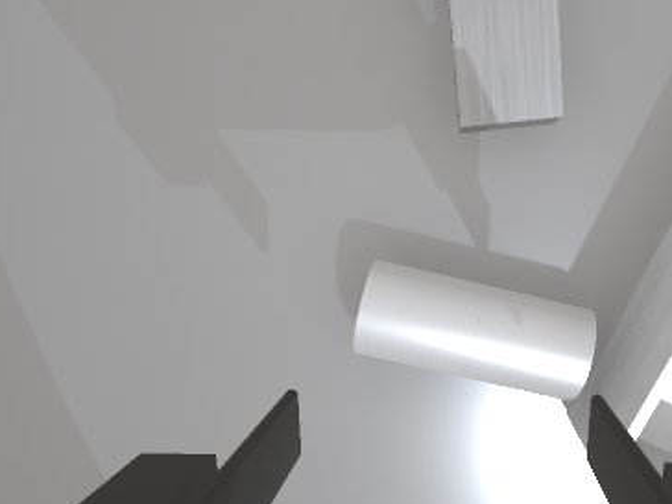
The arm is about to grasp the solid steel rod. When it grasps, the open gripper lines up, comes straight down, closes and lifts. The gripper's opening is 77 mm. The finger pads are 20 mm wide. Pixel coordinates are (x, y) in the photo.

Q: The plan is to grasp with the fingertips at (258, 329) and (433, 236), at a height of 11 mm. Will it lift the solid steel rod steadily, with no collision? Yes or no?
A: No
